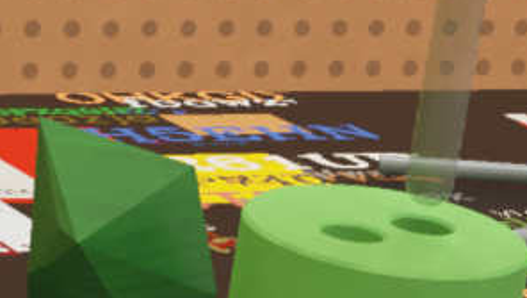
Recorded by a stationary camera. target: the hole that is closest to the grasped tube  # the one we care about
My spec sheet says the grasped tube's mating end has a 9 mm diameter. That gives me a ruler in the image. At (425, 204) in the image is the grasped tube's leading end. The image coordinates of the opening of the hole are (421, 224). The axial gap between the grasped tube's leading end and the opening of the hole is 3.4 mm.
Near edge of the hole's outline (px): (420, 232)
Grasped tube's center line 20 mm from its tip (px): (443, 104)
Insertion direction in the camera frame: [-0.10, 0.95, 0.31]
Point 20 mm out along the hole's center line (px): (438, 123)
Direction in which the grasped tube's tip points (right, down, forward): [-0.10, 0.95, 0.31]
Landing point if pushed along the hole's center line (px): (423, 221)
